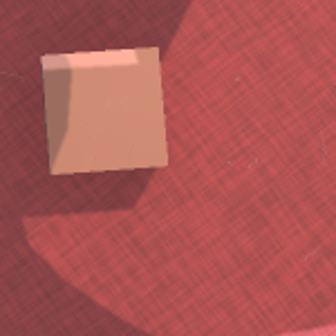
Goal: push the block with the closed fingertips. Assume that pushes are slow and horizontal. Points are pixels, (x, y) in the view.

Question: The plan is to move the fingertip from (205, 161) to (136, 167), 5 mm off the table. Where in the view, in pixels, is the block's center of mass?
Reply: (101, 113)

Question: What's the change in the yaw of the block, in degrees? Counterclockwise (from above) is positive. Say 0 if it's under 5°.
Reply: -28
